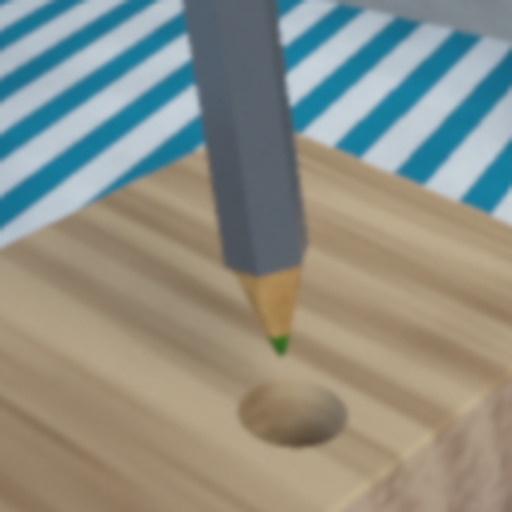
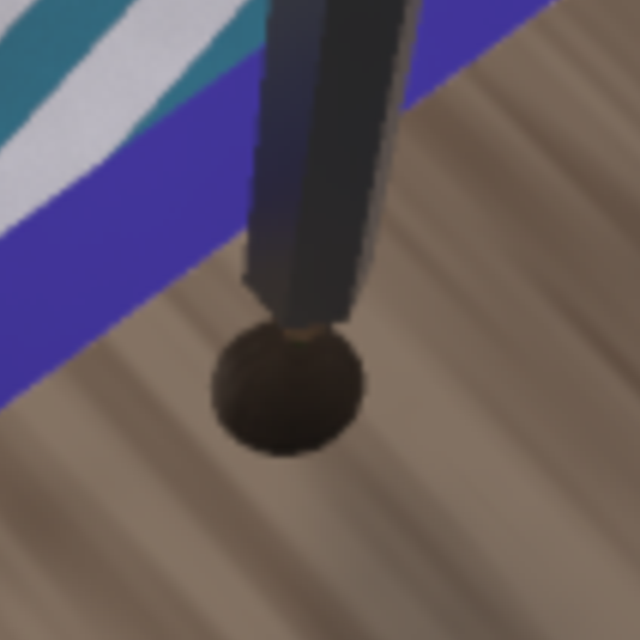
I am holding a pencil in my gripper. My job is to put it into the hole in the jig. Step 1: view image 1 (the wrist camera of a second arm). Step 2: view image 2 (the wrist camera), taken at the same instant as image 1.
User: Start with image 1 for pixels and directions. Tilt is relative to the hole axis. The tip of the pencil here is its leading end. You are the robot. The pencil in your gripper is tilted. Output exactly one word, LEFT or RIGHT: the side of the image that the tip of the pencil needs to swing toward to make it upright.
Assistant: LEFT

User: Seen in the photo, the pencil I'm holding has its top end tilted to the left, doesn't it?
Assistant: Yes

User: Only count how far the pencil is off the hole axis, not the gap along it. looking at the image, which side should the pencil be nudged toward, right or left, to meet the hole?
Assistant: right

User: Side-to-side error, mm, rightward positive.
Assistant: -2 mm

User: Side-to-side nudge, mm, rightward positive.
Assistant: 2 mm

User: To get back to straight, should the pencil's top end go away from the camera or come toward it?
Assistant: Toward

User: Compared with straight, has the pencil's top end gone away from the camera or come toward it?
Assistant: Away
